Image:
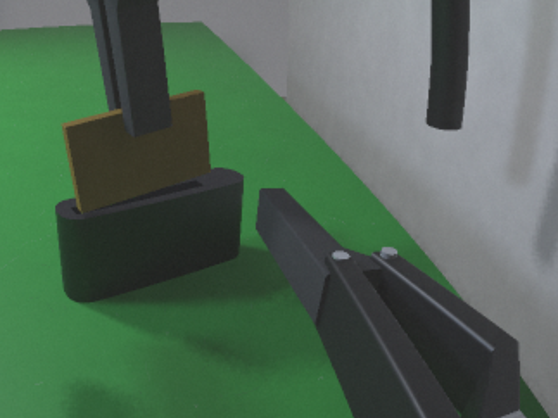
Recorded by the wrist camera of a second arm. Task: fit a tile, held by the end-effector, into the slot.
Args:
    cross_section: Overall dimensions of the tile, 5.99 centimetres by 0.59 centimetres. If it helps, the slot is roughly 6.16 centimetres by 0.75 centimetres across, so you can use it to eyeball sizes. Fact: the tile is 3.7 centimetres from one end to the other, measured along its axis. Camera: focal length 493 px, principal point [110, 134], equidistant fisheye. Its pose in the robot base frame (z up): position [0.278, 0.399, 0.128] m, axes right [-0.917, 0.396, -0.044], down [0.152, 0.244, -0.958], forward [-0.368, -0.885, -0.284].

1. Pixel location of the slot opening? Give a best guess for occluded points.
[140, 196]

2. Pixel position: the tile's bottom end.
[146, 189]

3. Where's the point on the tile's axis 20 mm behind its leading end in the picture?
[141, 145]

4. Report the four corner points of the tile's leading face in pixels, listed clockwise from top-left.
[77, 208], [203, 168], [210, 172], [82, 213]

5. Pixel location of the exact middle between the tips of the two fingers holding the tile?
[140, 123]

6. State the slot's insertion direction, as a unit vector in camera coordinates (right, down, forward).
[0.04, 0.96, 0.28]

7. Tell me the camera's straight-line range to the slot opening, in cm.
21.5 cm

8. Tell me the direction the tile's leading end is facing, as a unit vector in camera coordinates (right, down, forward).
[0.14, 0.93, 0.33]

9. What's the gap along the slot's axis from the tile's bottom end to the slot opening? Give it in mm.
5.5 mm

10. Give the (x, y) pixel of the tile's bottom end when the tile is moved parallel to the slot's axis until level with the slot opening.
[146, 201]

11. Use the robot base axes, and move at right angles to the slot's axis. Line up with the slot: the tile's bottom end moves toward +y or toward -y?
-y

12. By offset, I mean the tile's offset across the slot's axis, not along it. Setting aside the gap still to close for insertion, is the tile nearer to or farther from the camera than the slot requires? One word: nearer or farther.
nearer

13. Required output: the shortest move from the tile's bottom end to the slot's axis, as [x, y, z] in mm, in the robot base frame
[-0.1, -6.5, 0.0]

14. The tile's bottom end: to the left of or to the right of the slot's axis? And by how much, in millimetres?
right, 2.8 mm

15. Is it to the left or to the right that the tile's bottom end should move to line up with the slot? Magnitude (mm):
left, 2.8 mm

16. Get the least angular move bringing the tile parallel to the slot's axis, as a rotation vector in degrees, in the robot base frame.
[1, -6, 0]

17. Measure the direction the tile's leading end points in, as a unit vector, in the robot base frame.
[-0.11, -0.01, -0.99]

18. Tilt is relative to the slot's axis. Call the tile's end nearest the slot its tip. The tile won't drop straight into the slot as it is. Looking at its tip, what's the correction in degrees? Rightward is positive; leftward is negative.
-6°

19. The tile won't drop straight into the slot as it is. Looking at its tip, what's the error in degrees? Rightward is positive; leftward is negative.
+6°

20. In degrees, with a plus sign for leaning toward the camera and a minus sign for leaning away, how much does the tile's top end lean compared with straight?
+3°

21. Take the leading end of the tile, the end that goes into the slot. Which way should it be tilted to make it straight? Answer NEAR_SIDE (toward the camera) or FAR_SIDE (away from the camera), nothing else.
NEAR_SIDE

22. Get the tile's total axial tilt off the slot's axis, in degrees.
6 degrees
